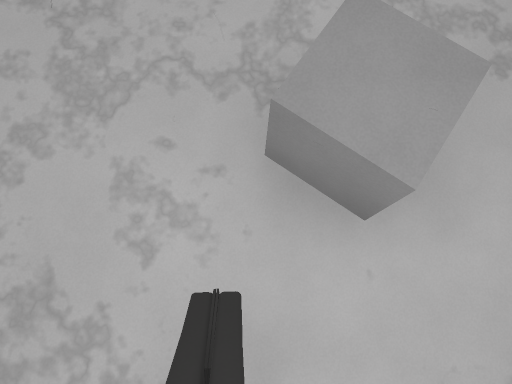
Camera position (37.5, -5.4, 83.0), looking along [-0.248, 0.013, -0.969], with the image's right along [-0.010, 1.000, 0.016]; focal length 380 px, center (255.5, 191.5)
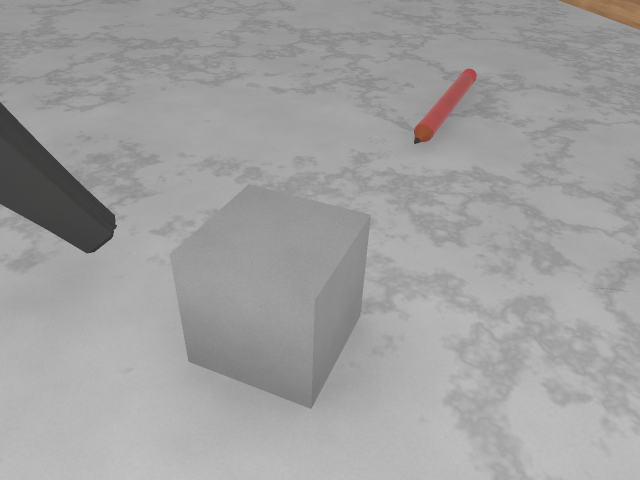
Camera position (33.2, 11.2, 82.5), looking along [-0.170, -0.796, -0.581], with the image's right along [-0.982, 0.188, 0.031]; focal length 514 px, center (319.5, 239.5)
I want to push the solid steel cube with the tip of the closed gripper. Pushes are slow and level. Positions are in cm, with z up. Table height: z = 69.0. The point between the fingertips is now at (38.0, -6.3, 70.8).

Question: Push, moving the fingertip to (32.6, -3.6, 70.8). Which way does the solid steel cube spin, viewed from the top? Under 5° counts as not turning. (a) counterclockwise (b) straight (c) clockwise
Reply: c

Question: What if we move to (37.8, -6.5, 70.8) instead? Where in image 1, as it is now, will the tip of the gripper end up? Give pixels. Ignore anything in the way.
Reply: (212, 298)
